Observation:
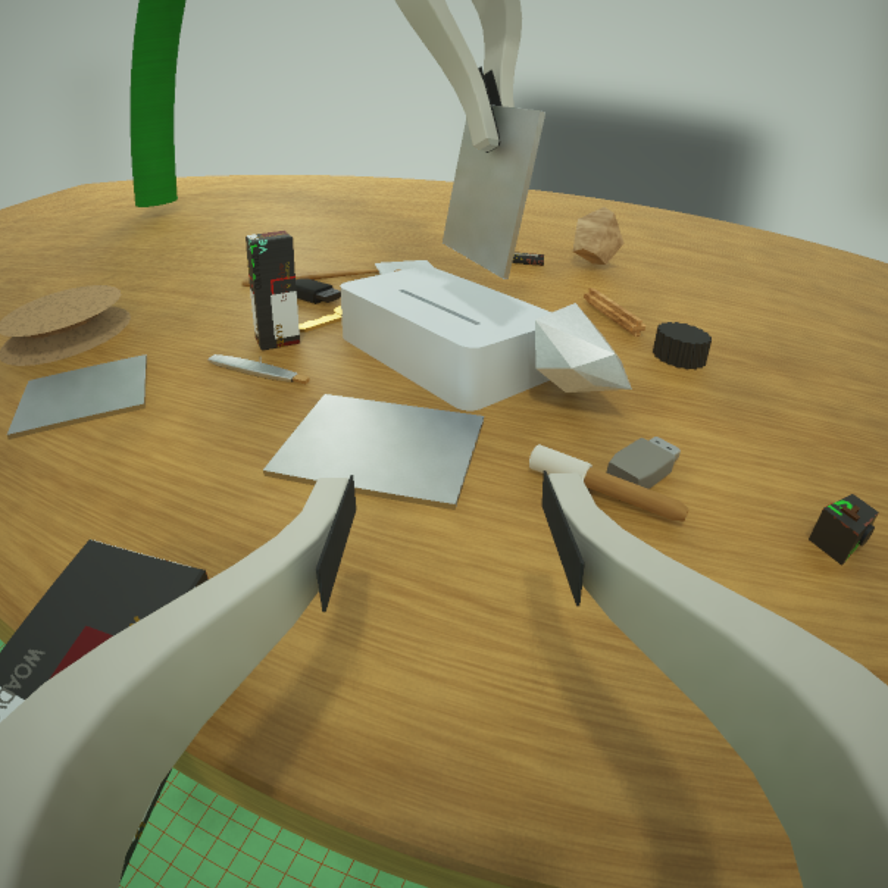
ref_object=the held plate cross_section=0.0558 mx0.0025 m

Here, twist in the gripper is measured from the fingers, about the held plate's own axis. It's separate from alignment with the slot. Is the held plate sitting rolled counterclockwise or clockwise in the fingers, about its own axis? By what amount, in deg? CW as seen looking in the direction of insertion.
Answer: 14° clockwise

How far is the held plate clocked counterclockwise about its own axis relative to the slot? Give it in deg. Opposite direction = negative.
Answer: -14

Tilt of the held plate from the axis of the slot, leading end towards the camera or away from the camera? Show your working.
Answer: If it were straight, the held plate would be seen about 75° from end-on
It's seen about 78° from end-on
Its tail end leans 78 - 75 = 3° away from the camera, so its leading end points towards the camera
Final answer: towards

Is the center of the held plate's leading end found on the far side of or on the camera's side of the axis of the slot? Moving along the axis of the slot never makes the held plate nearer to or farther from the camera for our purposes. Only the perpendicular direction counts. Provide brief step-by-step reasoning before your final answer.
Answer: Leading end at [472, 259], slot at [436, 305]
Gap along the axis ≈ 23.7 mm
Pushed straight in, it lands at [469, 310]
Its miss has a component of 3.5 px towards the camera
Scale that way ≈ 0.76 px/mm
Offset = 3.5 / 0.76 = 4.6 mm
Final answer: camera's side

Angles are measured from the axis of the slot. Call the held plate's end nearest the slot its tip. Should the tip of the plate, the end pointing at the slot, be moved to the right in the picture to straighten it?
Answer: Yes

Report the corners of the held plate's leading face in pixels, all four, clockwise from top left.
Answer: [441, 243], [446, 243], [508, 279], [503, 279]

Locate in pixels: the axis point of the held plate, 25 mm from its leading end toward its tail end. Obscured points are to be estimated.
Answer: [483, 203]

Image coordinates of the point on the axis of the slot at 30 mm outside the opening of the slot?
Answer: [438, 241]

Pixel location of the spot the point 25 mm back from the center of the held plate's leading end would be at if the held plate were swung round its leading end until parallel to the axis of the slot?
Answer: [475, 203]
